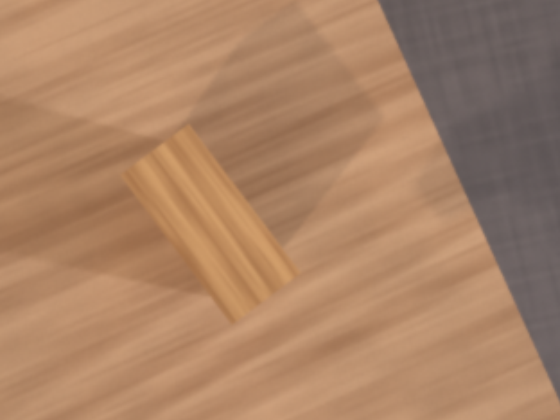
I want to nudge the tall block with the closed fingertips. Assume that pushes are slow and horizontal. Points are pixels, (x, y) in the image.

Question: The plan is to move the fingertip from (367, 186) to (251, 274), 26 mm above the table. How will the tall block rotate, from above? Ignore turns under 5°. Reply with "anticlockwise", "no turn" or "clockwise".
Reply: clockwise
